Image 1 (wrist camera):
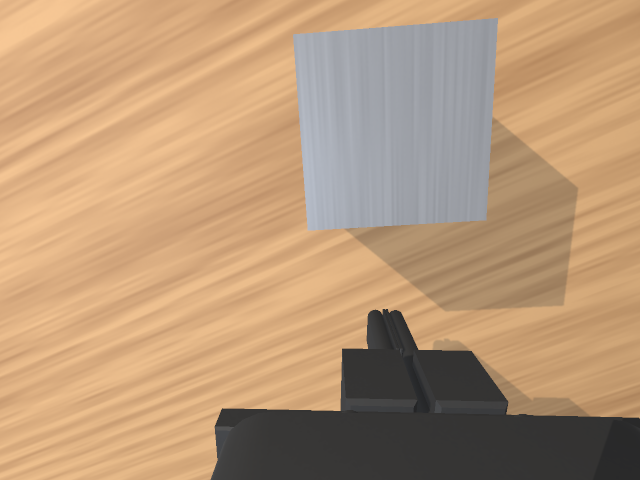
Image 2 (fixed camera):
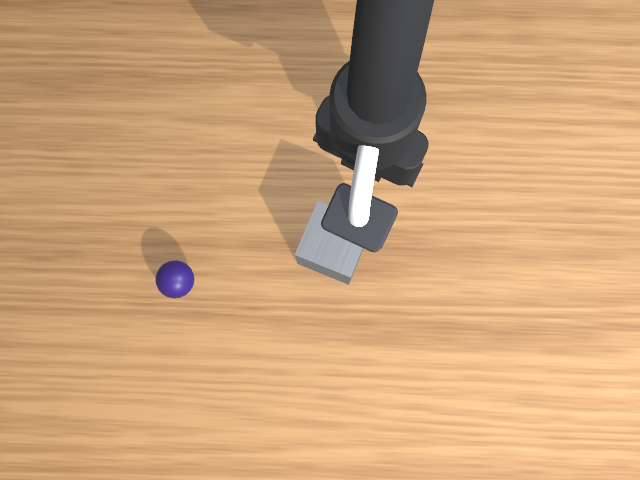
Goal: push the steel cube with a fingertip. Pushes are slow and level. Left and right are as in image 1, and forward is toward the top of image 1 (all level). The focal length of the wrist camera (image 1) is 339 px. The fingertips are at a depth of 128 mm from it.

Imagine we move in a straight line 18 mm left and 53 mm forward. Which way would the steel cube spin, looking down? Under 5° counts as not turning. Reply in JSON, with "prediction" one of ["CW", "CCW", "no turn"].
{"prediction": "CW"}

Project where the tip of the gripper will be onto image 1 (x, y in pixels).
(337, 184)

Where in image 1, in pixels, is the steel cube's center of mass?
(380, 137)

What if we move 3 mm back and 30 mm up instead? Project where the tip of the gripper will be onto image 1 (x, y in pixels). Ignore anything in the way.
(399, 386)
